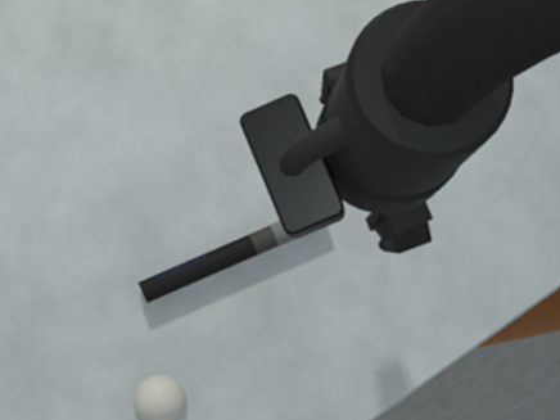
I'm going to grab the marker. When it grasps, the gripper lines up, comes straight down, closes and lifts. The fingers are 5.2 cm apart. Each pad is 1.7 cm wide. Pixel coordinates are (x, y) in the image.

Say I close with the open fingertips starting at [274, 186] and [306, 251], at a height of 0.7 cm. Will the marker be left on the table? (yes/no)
no
